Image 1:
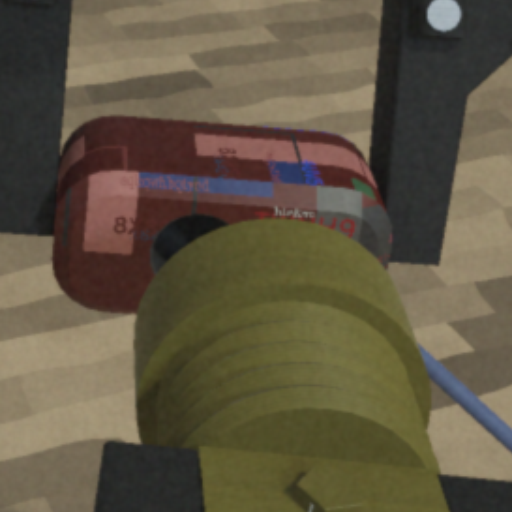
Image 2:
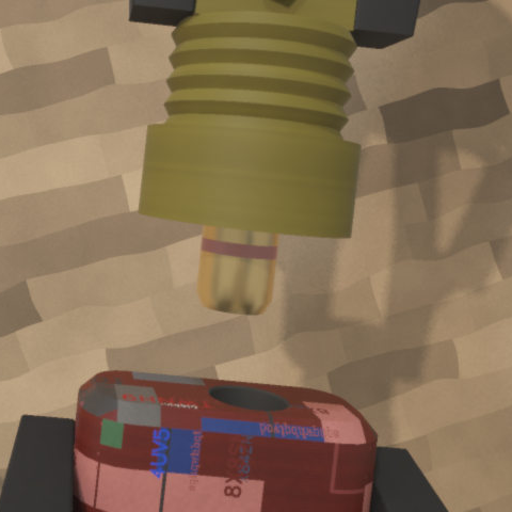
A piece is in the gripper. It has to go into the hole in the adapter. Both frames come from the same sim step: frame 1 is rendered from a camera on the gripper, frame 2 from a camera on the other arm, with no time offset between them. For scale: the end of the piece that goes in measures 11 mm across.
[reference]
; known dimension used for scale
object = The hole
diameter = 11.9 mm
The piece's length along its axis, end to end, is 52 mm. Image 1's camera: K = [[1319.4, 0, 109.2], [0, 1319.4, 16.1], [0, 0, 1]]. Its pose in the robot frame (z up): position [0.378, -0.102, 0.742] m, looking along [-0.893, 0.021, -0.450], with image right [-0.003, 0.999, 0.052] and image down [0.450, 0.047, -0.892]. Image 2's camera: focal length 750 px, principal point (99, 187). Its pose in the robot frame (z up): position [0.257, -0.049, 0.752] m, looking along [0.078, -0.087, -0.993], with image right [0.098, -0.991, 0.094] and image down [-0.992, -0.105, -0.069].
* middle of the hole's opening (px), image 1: (197, 255)
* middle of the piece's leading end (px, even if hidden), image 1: (257, 277)
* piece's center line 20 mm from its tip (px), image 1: (277, 379)
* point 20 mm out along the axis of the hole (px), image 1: (207, 344)
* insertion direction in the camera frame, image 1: [0.00, -0.36, 0.93]
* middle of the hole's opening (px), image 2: (248, 397)
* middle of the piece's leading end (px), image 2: (232, 308)
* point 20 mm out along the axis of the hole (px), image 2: (262, 269)
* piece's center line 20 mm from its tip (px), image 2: (247, 172)
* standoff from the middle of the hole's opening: 14.6 mm
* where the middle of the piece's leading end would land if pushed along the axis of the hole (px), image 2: (221, 407)
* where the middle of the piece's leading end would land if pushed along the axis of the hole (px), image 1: (245, 216)

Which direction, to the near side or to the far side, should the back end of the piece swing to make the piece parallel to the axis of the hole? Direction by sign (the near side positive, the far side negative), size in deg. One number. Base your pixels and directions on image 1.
0

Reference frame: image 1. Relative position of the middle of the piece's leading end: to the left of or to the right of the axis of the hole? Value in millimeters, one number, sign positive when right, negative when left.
7.1

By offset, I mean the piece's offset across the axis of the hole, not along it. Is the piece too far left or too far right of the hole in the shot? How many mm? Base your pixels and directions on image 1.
Right, 7.1 mm

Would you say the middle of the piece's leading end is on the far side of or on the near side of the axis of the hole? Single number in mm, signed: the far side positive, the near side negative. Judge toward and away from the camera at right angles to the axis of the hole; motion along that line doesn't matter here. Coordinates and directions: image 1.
-4.8

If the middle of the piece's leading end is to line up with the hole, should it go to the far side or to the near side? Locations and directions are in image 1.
far side
